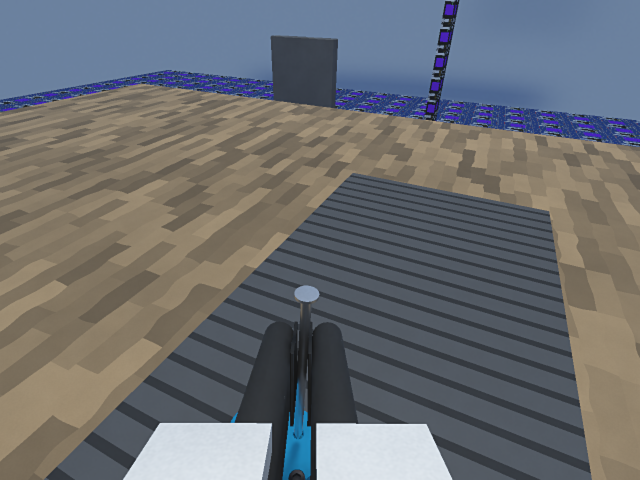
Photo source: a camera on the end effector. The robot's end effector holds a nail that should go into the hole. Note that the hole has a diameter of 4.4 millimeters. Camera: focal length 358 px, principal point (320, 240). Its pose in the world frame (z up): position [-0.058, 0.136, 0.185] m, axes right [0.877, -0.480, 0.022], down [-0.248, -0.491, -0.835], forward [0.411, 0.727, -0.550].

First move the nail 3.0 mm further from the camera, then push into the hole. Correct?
Not yet. Tilt the nail's tail end 3 degrees to the left, pivoting on its leading end. Then make that move, and slide it straight in.
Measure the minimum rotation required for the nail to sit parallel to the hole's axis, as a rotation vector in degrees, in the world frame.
[1, -3, 0]
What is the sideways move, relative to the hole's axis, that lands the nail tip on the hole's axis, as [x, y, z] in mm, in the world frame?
[1.4, 2.6, 0.0]
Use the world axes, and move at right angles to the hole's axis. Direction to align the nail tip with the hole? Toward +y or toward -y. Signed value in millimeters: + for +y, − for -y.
2.6
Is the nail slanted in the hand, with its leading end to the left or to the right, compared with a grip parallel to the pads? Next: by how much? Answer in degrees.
3 degrees left
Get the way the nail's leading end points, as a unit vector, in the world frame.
[-0.06, -0.01, -1.00]
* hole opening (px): (298, 433)
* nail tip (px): (297, 438)
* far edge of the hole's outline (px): (298, 428)
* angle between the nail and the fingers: 67 degrees
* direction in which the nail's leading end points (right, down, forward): [-0.07, 0.85, 0.52]
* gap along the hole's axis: 1.6 mm
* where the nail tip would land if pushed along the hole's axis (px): (297, 440)
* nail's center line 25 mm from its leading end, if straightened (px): (297, 403)
